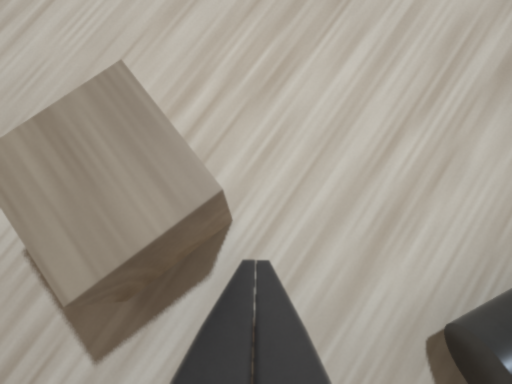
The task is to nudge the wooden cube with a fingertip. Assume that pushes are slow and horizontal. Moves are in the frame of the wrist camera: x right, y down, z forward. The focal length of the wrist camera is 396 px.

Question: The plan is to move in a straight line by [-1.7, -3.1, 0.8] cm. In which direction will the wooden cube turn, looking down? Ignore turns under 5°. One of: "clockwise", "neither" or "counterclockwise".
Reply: counterclockwise
